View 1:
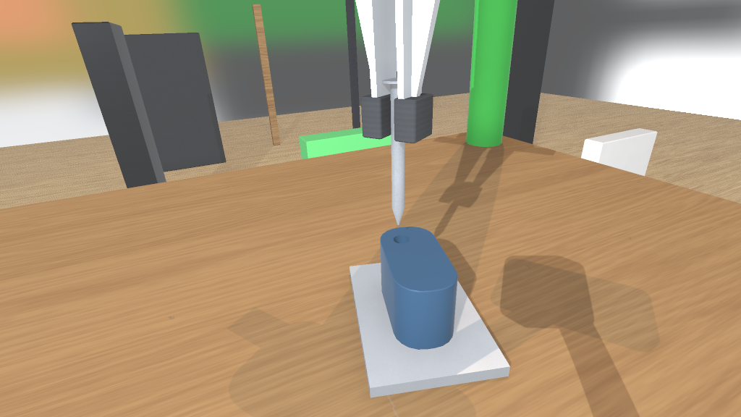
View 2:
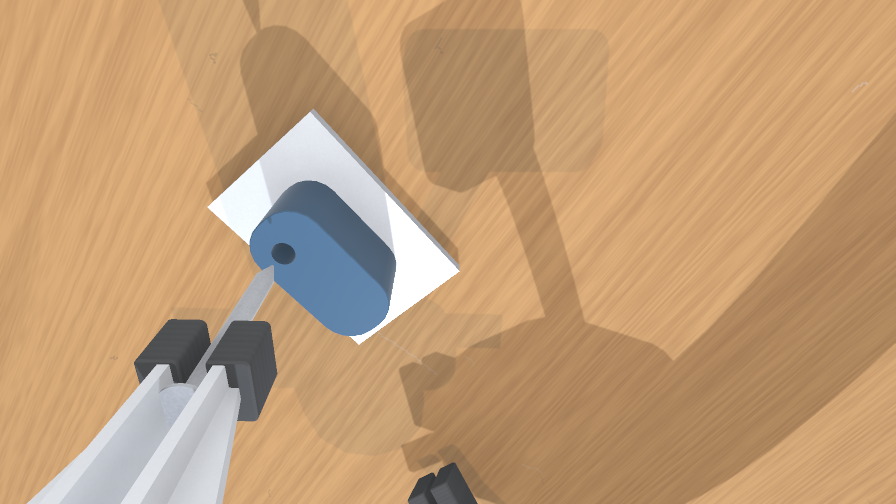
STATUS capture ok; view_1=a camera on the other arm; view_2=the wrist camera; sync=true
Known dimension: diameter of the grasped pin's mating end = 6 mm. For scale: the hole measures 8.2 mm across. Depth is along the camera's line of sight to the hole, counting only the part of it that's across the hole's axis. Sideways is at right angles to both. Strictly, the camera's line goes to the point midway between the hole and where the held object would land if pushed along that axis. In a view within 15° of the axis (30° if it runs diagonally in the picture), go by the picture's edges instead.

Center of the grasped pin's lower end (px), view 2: (272, 266)

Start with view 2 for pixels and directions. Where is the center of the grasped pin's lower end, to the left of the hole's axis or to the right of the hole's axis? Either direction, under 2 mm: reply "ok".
ok

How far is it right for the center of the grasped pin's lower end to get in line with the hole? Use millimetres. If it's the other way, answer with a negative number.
+0.9

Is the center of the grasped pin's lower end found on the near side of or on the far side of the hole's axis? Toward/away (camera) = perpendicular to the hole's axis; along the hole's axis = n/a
Far side
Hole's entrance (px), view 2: (283, 253)
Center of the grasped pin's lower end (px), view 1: (398, 224)
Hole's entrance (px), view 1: (401, 239)
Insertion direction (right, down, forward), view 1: [0.04, 0.91, 0.42]
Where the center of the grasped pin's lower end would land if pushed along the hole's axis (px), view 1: (398, 239)
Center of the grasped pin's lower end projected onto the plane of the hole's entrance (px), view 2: (279, 255)
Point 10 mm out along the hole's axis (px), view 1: (401, 221)
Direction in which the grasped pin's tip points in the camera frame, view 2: [0.00, -0.44, 0.90]
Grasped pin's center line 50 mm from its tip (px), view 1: (397, 121)
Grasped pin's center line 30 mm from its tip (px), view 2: (241, 316)

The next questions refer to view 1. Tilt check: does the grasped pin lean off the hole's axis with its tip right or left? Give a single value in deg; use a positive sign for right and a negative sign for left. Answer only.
0
